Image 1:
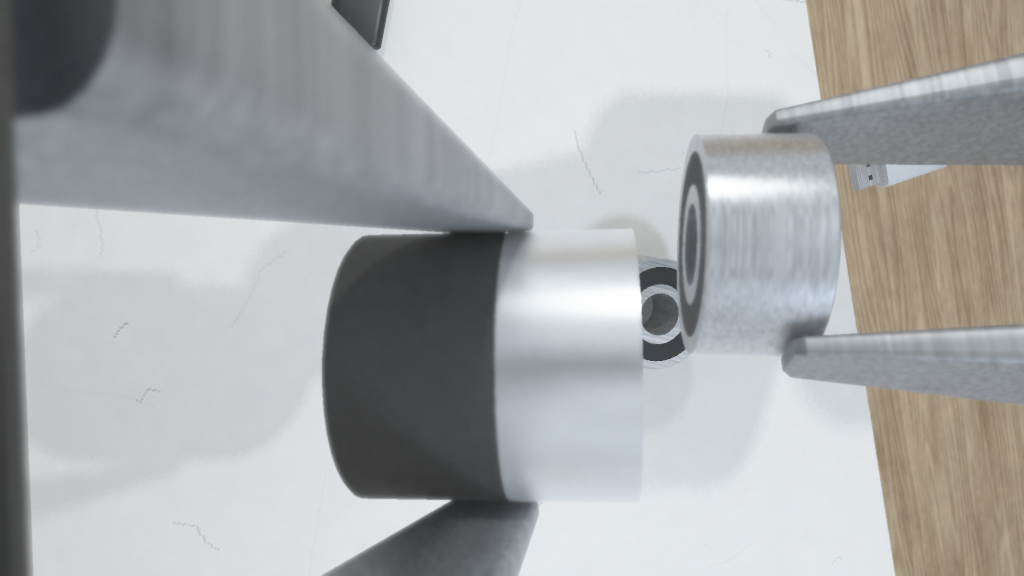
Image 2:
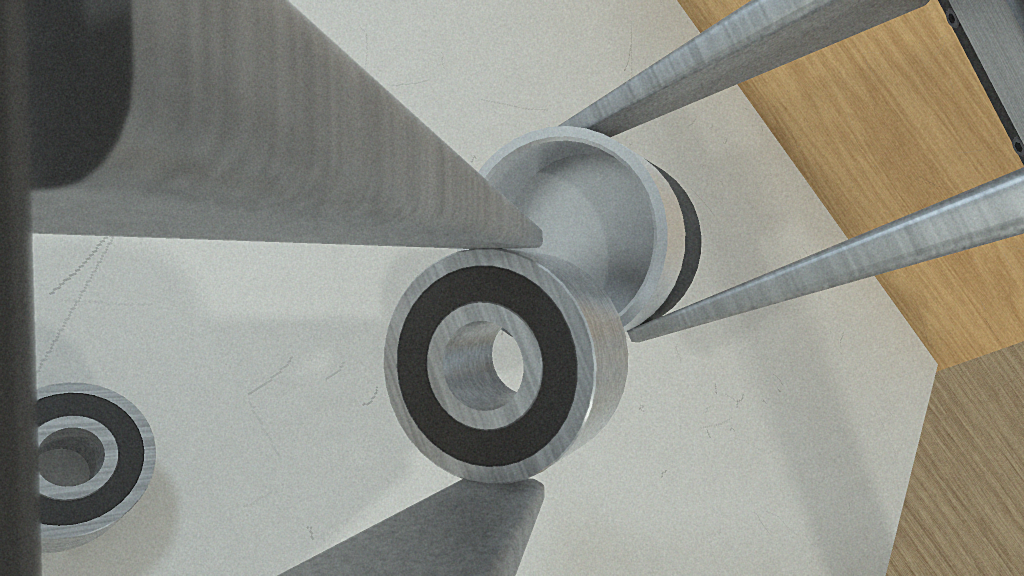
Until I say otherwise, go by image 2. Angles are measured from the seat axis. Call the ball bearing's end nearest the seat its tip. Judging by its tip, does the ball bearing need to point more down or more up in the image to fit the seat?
up
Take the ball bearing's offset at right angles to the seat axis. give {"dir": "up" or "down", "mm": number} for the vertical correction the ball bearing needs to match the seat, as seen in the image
{"dir": "up", "mm": 21.8}
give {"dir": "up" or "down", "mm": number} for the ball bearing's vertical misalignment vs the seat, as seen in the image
{"dir": "down", "mm": 21.8}
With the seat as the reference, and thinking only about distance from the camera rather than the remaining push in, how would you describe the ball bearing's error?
Further from the camera than the target
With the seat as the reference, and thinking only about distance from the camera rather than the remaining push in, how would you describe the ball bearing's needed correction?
Closer to the camera
